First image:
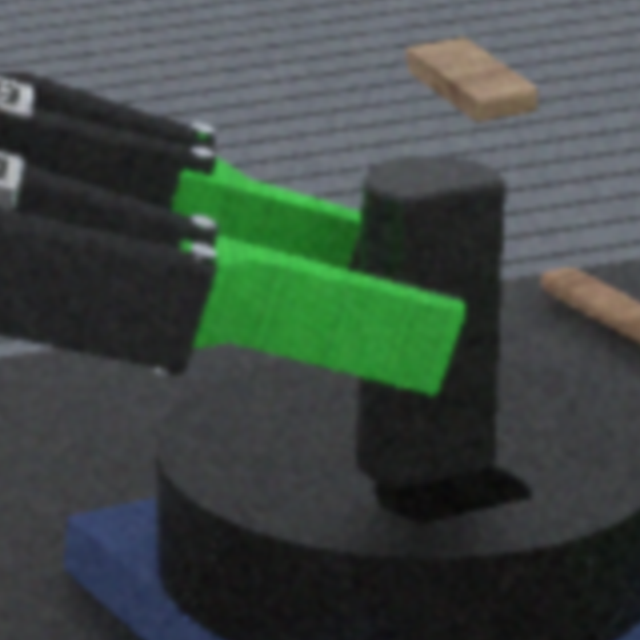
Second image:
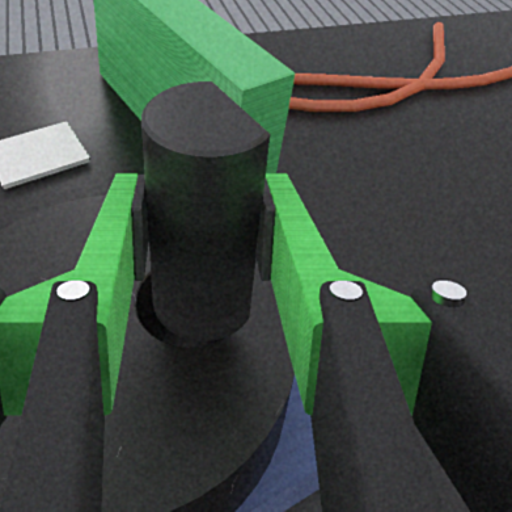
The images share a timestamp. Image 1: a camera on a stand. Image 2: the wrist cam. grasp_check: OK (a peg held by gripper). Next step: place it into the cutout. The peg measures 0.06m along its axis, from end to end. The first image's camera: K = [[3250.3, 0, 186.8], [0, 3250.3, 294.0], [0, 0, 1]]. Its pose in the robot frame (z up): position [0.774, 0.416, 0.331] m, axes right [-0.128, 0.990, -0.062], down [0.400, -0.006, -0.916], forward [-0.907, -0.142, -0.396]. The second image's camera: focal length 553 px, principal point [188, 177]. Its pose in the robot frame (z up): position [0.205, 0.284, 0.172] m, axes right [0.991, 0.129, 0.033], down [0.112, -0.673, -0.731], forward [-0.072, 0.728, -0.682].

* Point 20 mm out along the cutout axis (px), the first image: [455, 398]
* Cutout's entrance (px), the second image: [189, 299]
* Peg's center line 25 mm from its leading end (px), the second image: [204, 234]
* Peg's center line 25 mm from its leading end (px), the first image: [428, 347]
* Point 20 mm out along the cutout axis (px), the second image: [189, 251]
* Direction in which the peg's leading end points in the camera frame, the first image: [0.00, 0.93, 0.37]
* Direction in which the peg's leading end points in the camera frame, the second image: [0.00, 0.77, 0.63]
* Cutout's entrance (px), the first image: [451, 491]
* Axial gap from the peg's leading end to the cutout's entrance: 7.3 mm
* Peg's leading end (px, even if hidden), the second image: [203, 299]
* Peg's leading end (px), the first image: [425, 465]
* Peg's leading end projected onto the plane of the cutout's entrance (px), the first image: [424, 499]
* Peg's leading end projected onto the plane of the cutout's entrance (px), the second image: [202, 316]

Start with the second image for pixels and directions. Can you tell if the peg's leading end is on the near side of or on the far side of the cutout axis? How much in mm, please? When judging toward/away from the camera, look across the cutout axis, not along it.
5.7 mm to the near side

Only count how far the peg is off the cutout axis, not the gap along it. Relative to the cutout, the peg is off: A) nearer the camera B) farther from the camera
A

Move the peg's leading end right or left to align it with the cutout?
Left

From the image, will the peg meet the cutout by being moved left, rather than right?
Yes
